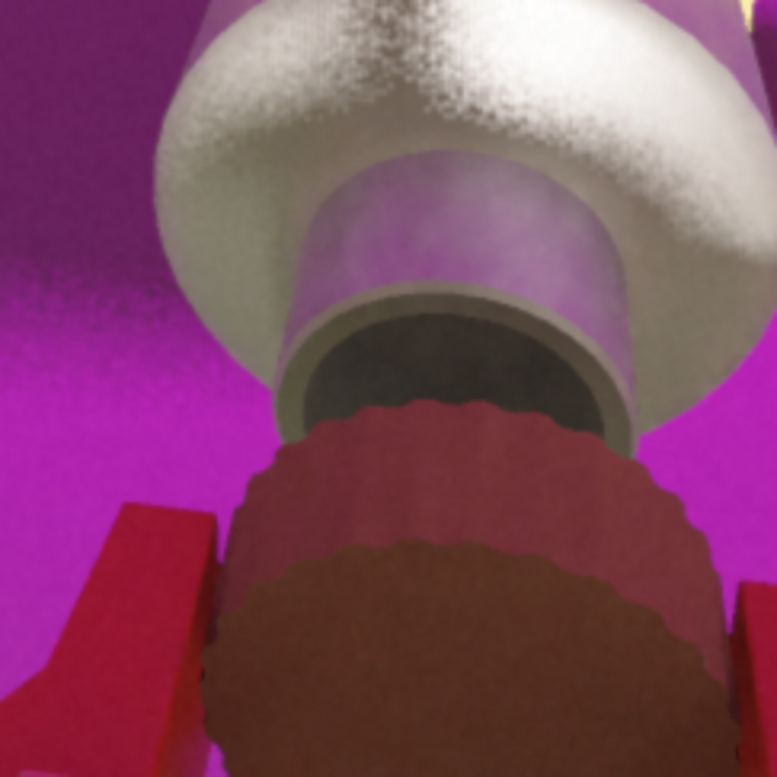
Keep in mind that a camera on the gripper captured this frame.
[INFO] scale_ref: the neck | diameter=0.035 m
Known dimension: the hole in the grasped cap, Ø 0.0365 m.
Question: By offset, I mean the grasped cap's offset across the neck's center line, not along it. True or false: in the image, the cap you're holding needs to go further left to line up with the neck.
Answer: True
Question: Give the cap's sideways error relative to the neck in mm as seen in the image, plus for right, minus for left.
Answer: +2.3 mm
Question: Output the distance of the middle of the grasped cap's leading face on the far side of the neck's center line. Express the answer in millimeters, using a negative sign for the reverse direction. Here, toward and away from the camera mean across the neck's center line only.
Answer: 2.5
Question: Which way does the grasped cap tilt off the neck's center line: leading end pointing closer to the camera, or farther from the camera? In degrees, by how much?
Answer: 0.0°
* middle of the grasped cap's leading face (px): [469, 582]
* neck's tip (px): [451, 429]
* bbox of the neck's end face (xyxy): [278, 292, 631, 554]
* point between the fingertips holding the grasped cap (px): [467, 635]
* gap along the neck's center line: 11.9 mm
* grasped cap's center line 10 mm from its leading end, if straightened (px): [463, 716]
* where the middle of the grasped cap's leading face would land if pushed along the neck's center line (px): [474, 451]
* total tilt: 0.1°
